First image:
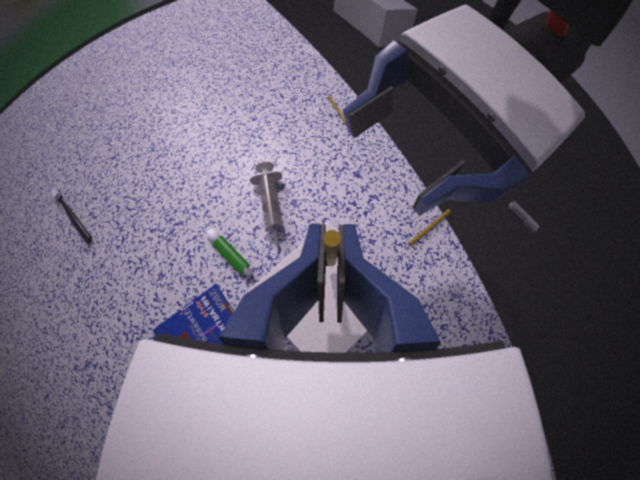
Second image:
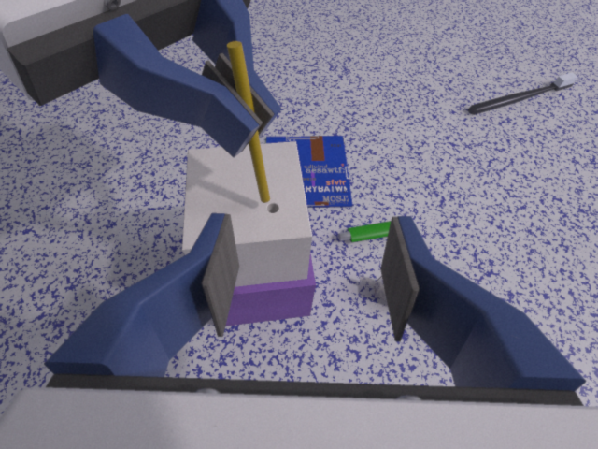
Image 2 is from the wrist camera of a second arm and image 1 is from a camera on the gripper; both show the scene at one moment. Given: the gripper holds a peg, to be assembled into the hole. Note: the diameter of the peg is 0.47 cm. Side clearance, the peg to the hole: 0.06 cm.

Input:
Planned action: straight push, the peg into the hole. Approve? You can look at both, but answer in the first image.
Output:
Not yet. Swing the peg's top 4 degrees right and 9 degrees up in the image, pivoting on its leading end. Move the peg 0.0021 m left and 0.0023 m up in the image. Then guide it straight in.
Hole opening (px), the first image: (326, 261)
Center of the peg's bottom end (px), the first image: (331, 261)
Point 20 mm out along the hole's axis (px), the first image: (329, 250)
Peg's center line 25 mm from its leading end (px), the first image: (331, 256)
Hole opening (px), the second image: (272, 207)
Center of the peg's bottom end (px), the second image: (265, 199)
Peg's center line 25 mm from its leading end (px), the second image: (256, 157)
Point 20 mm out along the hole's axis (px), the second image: (270, 182)
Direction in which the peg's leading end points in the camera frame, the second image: [0.06, 0.64, 0.76]
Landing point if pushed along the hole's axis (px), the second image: (266, 208)
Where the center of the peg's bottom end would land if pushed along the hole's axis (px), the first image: (330, 265)
